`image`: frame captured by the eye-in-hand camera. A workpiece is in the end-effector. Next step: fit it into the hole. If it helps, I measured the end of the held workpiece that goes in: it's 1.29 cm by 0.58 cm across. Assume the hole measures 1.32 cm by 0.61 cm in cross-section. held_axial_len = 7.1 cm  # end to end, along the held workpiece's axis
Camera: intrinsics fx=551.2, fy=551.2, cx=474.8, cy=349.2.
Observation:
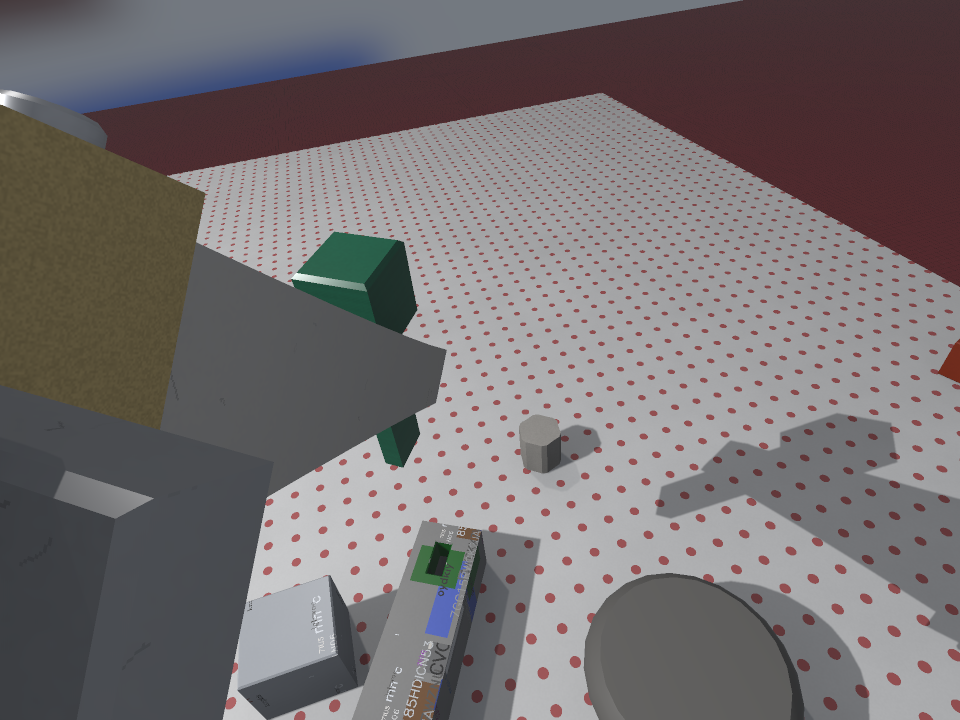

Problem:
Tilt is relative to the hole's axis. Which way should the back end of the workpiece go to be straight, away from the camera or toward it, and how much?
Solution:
Away from the camera, 5 degrees.

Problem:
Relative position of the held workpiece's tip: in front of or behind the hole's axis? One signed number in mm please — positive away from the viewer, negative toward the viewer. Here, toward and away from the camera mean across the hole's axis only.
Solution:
-2

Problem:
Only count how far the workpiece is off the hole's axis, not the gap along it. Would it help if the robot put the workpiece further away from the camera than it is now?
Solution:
Yes

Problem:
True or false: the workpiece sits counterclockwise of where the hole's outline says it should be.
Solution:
False.

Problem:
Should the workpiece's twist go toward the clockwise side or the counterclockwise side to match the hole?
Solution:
counterclockwise

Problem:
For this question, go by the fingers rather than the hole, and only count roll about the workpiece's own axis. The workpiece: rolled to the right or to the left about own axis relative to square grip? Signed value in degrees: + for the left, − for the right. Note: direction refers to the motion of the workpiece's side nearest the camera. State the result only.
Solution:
2
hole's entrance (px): (439, 558)
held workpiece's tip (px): (403, 448)
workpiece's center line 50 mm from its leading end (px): (368, 326)
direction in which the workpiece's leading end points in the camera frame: [0.08, 0.71, 0.70]
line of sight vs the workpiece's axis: 37 degrees
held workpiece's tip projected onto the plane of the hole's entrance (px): (435, 563)
